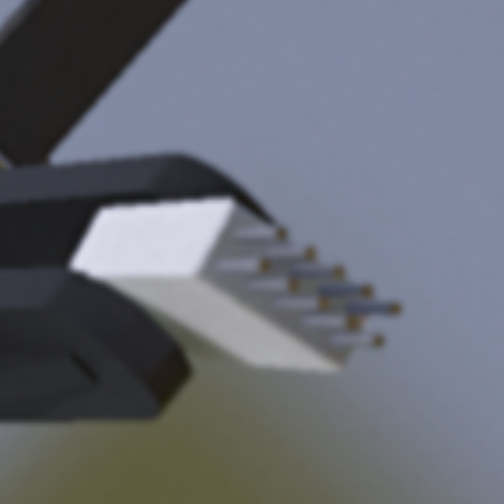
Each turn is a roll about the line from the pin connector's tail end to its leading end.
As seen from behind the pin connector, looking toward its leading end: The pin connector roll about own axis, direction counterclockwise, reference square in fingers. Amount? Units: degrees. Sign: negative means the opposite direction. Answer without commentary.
-13
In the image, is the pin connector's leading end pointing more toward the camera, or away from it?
toward
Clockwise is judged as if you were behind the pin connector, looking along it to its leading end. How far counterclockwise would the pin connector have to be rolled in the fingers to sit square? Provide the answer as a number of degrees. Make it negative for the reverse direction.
13
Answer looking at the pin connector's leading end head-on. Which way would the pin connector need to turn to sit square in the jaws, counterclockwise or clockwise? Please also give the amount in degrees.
13 degrees clockwise
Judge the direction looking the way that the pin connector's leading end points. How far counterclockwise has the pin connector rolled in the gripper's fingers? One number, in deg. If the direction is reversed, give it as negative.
-13
